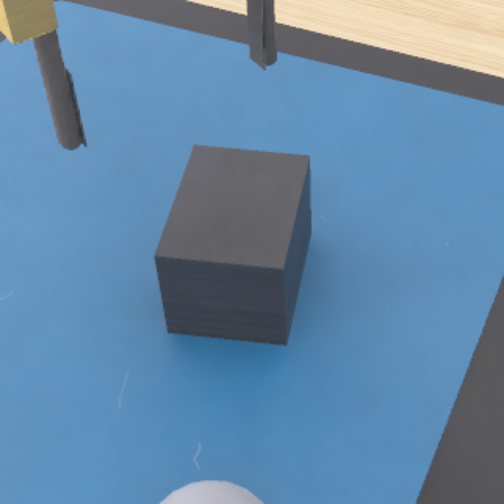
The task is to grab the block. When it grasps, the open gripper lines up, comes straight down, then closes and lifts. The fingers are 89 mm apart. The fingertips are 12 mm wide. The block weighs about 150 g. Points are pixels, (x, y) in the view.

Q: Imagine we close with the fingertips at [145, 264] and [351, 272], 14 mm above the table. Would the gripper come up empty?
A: No
